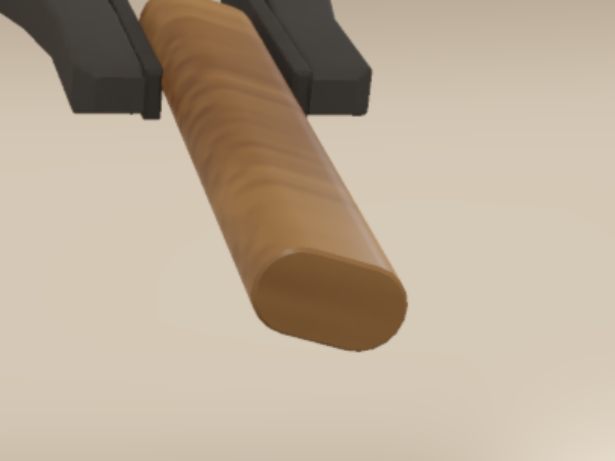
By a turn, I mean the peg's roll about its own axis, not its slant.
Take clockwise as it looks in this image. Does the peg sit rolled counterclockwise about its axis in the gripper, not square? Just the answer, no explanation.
no

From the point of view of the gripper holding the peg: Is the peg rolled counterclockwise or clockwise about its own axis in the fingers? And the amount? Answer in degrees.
counterclockwise, 16°
